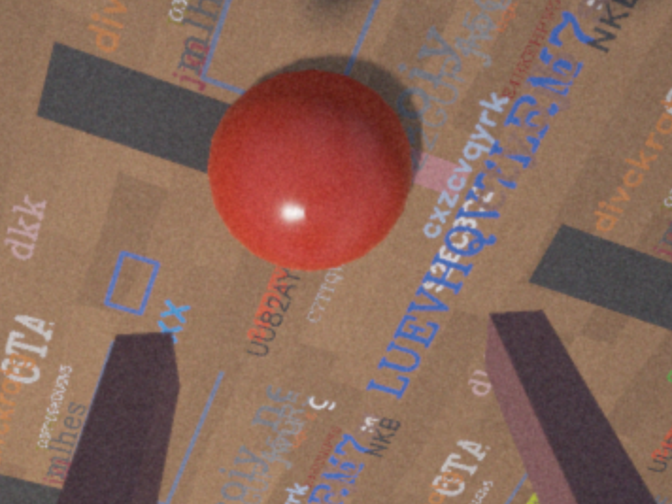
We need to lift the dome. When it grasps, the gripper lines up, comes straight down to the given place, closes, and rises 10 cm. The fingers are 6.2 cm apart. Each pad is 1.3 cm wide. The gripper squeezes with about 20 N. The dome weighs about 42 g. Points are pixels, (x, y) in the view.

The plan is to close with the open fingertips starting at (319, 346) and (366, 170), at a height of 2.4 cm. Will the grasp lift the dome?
No
